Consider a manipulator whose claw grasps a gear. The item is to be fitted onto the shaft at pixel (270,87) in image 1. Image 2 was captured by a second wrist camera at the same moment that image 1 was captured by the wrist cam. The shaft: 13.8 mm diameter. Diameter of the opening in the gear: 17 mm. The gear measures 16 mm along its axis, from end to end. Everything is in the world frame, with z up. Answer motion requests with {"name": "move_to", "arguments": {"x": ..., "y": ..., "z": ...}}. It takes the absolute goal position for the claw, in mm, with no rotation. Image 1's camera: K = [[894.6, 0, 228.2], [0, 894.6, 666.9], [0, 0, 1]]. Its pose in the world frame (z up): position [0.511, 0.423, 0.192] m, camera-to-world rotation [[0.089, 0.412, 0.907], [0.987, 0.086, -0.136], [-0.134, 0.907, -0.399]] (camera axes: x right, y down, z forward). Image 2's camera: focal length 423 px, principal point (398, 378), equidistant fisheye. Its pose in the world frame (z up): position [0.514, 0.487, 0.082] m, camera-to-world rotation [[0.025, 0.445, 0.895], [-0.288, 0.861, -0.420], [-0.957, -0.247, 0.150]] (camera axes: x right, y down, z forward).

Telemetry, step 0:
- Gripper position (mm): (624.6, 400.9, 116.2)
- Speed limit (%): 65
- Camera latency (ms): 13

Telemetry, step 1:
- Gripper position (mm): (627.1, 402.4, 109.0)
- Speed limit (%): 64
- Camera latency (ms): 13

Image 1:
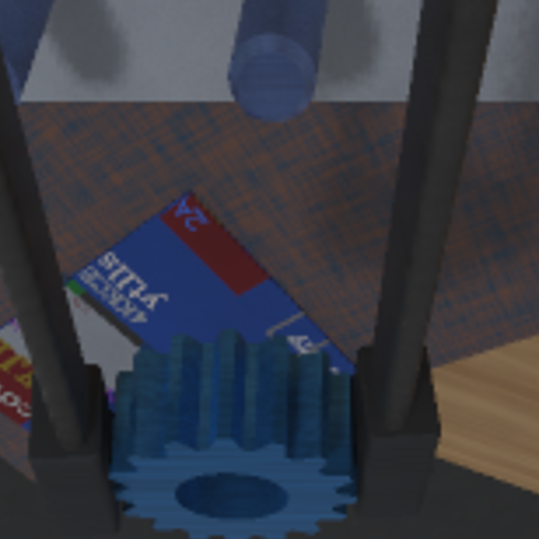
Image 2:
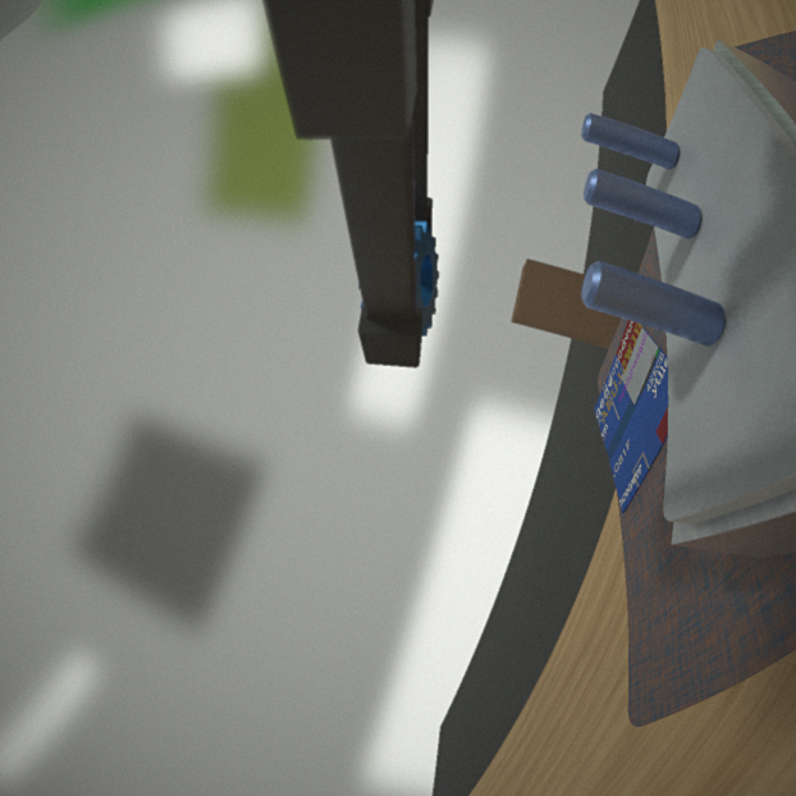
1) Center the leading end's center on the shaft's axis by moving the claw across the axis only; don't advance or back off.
{"name": "move_to", "arguments": {"x": 609.6, "y": 403.1, "z": 109.0}}
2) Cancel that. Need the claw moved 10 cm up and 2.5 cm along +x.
{"name": "move_to", "arguments": {"x": 652.1, "y": 402.4, "z": 209.0}}
